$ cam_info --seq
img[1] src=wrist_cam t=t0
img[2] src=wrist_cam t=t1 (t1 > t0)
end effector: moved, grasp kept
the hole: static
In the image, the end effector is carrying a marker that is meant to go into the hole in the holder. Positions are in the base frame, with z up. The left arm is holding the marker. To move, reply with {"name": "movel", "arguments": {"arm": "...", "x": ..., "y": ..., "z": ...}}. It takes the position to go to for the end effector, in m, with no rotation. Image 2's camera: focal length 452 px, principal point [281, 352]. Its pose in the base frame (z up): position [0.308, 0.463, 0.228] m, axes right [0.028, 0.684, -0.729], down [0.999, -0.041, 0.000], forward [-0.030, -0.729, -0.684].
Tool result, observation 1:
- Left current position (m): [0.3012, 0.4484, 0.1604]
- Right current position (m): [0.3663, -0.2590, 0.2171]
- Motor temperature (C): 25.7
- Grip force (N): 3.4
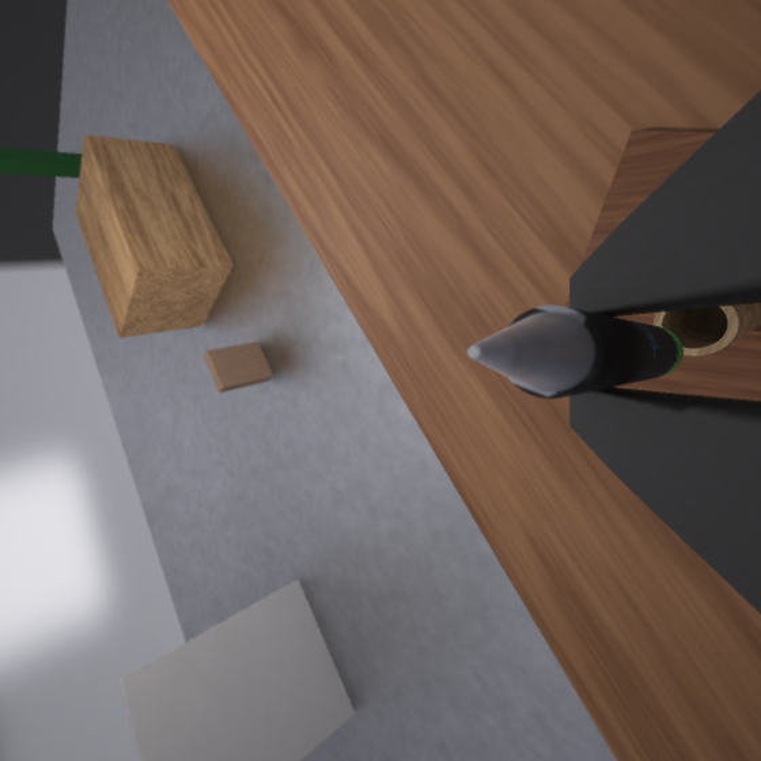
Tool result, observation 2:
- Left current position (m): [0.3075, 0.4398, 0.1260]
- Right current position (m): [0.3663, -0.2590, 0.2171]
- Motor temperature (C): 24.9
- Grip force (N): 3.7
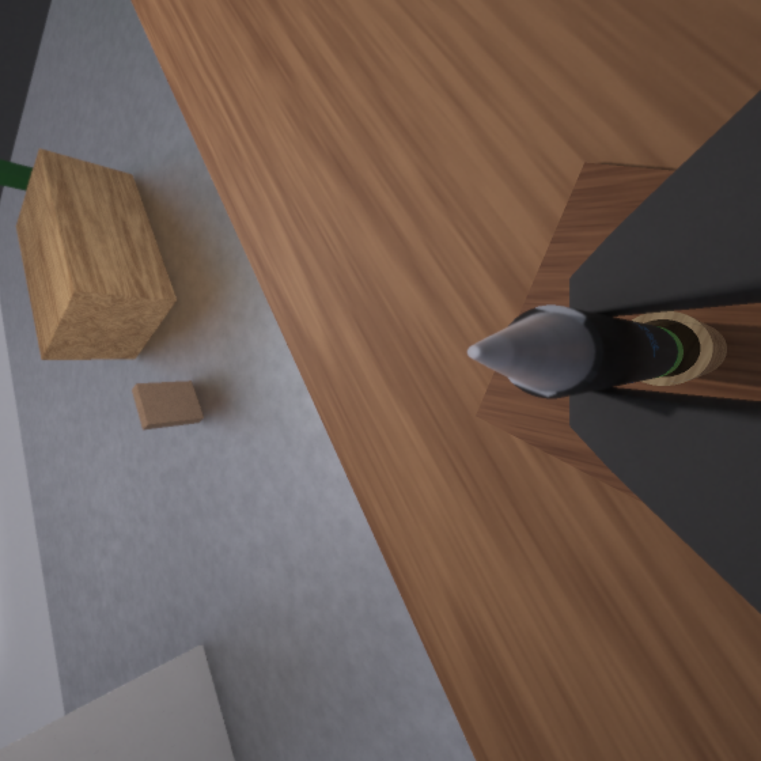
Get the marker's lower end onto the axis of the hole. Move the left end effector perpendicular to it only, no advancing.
{"name": "movel", "arguments": {"arm": "left", "x": 0.3066, "y": 0.4409, "z": 0.1260}}
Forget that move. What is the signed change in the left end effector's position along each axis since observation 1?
[0.0063, -0.0086, -0.0344]
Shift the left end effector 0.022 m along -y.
{"name": "movel", "arguments": {"arm": "left", "x": 0.3075, "y": 0.4178, "z": 0.1260}}
